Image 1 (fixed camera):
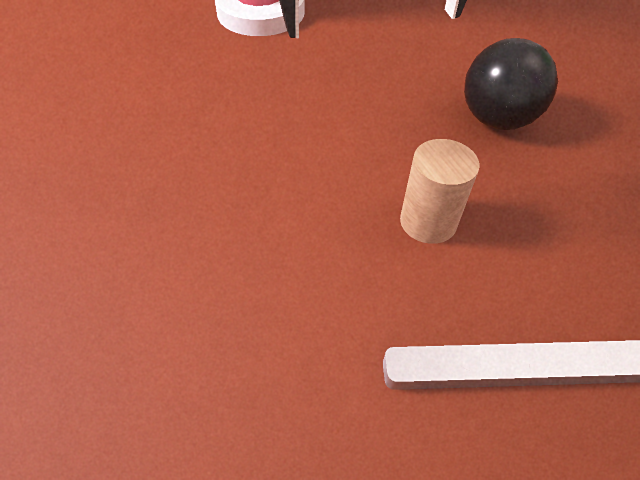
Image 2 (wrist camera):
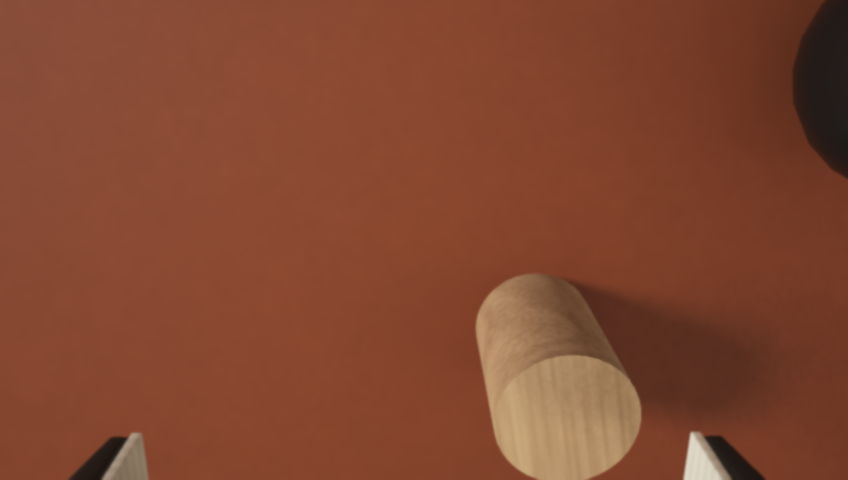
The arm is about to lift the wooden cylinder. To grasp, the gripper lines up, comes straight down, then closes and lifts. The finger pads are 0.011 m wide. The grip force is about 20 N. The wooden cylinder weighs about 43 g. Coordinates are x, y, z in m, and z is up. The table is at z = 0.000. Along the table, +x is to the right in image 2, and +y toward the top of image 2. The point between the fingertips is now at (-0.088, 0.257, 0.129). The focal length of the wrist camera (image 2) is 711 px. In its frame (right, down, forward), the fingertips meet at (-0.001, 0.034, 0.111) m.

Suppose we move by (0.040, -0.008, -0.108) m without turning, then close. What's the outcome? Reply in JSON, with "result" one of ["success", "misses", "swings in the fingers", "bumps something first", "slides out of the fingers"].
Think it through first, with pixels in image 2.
Open fingertips: (408, 262) and (683, 262)
Their height above the table: 0.022 m
Way in: clear.
Between the pads: nothing. They close 0.007 m to the side of it.
Answer: {"result": "misses"}

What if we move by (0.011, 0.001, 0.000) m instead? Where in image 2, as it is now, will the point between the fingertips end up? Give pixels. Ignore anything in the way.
(487, 454)
